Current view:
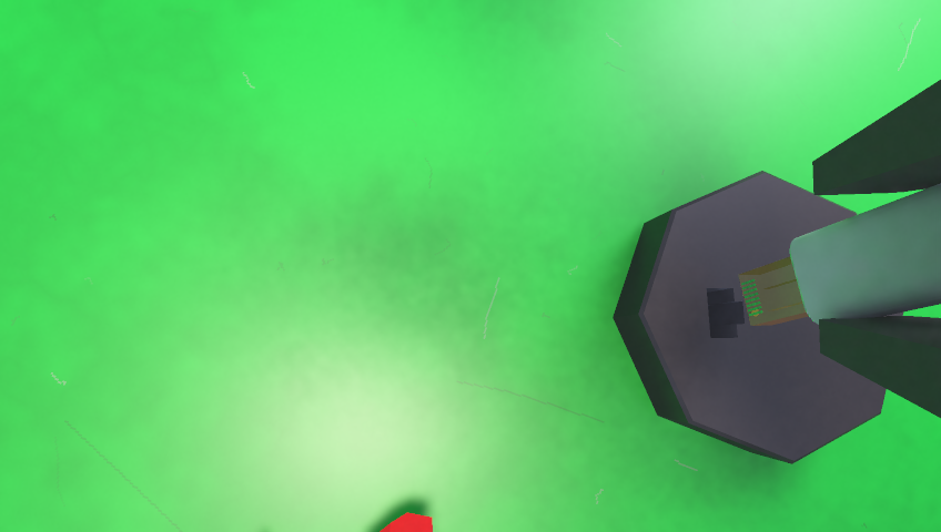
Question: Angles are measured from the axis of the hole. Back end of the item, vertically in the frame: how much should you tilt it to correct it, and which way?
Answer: 8°, down

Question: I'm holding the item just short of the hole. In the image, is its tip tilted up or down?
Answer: Down

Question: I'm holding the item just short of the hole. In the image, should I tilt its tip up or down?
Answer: Up

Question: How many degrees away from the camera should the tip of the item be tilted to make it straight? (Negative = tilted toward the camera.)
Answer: 16°

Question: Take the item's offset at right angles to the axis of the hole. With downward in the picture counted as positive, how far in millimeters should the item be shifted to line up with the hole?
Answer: +2 mm

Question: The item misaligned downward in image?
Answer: No
